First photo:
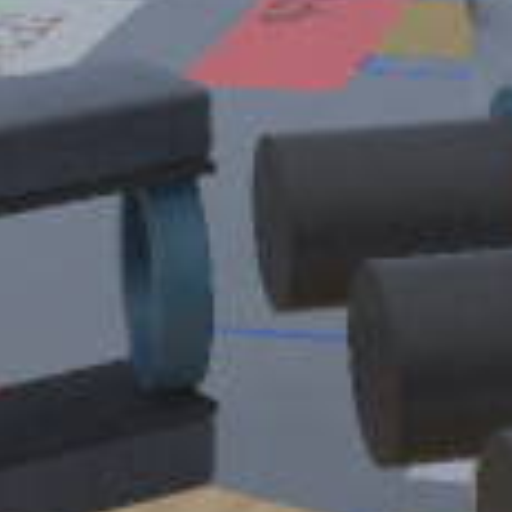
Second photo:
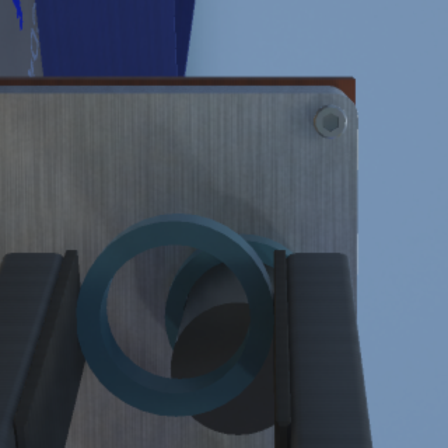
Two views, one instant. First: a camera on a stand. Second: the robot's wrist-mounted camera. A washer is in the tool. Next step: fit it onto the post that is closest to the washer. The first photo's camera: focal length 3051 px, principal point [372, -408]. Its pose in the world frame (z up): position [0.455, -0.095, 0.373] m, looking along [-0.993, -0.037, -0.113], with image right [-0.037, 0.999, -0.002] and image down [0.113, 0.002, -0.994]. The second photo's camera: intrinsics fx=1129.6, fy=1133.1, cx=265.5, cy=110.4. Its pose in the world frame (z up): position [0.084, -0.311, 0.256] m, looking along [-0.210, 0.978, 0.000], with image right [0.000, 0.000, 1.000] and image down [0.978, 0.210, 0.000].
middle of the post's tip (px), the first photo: [271, 223]
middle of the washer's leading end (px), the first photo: [190, 266]
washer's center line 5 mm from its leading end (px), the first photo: [151, 270]
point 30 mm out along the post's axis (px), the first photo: [31, 243]
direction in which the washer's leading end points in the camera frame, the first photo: [0.97, -0.04, 0.25]
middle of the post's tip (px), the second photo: [238, 369]
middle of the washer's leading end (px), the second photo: [179, 307]
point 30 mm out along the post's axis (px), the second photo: [232, 437]
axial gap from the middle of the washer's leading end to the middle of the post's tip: 0.79 cm
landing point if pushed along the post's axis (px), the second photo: [182, 295]
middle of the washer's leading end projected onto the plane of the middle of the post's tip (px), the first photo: [250, 261]
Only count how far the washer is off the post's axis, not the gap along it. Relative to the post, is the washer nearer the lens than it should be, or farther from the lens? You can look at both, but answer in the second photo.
Nearer
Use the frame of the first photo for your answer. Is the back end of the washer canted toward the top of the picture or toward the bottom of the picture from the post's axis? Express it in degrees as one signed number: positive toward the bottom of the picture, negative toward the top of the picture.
0.6
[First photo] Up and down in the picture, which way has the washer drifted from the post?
Down
